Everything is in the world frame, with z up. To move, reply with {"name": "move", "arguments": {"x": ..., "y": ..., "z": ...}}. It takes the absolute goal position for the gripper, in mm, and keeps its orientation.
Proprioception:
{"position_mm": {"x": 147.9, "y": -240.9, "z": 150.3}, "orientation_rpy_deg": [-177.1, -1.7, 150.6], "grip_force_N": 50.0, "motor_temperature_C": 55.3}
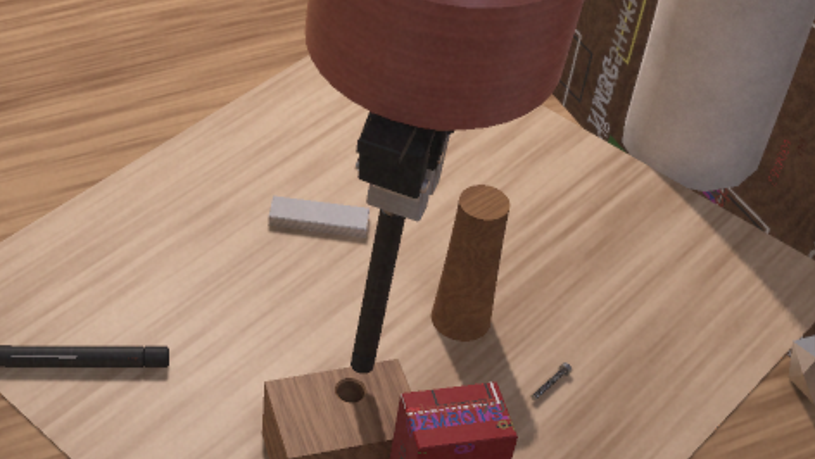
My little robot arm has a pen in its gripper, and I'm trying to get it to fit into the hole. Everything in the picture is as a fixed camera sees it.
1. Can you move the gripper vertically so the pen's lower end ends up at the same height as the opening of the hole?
{"name": "move", "arguments": {"x": 147.9, "y": -240.9, "z": 139.8}}
